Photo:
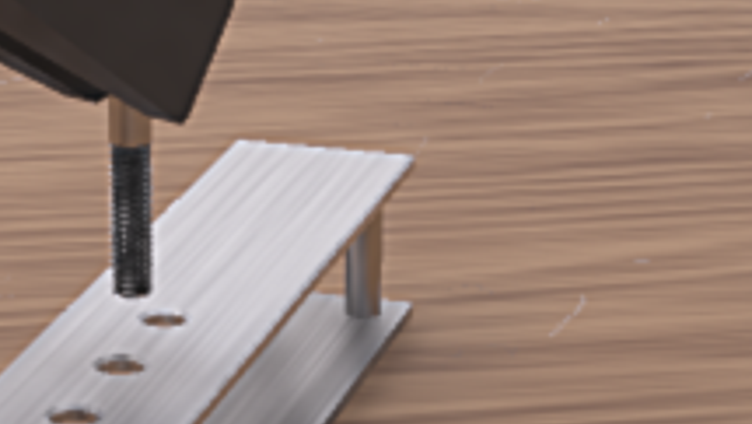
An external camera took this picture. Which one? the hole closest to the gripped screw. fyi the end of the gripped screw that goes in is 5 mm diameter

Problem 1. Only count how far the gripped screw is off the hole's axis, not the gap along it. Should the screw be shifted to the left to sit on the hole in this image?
Yes

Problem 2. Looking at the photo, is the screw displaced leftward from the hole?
No

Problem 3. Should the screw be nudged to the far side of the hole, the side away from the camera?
No
